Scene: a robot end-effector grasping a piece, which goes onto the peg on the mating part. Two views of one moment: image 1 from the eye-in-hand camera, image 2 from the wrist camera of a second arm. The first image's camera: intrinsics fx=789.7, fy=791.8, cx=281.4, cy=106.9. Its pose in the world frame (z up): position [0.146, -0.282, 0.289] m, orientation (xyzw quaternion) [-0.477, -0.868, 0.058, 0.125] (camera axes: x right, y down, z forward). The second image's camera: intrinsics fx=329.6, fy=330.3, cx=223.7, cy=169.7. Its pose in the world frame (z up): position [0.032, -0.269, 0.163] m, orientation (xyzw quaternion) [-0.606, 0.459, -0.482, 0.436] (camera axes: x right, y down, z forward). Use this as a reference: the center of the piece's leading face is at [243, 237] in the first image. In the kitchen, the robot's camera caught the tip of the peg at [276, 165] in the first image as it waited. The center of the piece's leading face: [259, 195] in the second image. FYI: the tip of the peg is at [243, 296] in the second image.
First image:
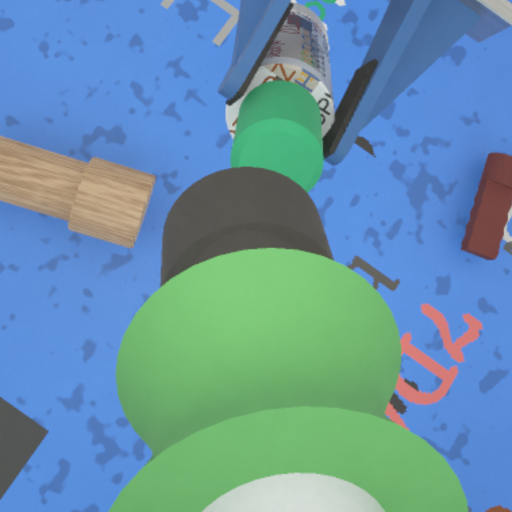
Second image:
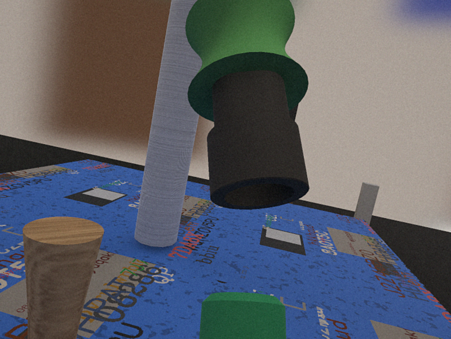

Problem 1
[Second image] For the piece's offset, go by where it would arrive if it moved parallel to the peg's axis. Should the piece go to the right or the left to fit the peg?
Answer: It should go to the left.
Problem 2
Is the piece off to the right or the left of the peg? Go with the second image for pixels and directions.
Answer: It's off to the right.
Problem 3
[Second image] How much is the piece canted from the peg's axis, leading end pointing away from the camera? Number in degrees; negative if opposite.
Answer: 5
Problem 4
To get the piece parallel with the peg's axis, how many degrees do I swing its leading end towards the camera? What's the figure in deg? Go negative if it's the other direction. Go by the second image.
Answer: 5
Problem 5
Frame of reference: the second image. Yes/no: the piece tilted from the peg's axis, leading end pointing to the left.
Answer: No
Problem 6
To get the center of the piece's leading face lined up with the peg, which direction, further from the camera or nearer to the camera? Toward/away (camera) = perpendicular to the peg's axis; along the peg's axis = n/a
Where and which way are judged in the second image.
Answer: Nearer
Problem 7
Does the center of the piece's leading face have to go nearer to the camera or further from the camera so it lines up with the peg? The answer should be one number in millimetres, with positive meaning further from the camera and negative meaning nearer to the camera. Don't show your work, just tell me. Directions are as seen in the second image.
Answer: -3.5
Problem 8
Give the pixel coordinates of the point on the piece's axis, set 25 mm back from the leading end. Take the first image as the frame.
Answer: [254, 322]
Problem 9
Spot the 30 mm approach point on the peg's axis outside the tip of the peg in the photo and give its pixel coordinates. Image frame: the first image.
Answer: [271, 239]
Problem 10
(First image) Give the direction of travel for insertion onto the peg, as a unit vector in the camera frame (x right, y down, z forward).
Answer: [0.02, -0.38, 0.93]
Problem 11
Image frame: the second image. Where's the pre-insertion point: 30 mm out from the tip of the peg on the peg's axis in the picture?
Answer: [245, 187]
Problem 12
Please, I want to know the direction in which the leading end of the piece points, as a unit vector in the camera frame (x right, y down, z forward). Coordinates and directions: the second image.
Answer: [0.07, 0.92, -0.38]
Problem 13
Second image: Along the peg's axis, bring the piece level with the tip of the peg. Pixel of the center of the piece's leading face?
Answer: [259, 298]
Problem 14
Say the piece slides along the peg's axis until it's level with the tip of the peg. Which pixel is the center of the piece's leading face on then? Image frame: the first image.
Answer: [252, 167]
